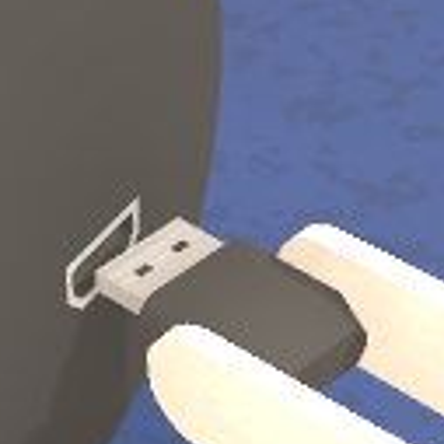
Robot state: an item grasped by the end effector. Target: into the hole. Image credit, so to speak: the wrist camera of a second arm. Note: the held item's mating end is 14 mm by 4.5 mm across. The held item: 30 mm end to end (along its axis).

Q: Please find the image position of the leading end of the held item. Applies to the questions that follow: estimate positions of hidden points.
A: [136, 258]
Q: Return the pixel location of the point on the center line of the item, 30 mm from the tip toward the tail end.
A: [326, 368]
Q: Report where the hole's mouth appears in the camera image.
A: [103, 259]
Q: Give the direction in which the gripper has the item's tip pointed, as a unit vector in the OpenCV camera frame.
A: [-0.74, -0.50, 0.44]
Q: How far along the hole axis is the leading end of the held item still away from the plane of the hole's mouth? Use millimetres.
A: 2.0 mm
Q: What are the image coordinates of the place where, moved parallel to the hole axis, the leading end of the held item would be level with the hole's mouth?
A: [121, 254]
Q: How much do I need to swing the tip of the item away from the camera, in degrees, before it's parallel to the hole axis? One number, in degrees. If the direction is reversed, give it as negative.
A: -12.0
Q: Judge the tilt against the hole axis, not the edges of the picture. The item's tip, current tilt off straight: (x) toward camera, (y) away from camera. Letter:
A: y
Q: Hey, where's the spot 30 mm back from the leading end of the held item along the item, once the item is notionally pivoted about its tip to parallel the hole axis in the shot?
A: [366, 330]
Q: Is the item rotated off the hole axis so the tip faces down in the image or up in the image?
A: Up
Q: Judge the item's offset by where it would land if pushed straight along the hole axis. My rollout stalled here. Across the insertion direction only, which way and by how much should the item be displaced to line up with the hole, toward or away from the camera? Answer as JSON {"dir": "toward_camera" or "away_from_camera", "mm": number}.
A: {"dir": "toward_camera", "mm": 4.6}
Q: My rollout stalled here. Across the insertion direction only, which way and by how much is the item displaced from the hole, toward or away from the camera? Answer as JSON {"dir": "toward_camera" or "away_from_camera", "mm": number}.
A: {"dir": "away_from_camera", "mm": 4.6}
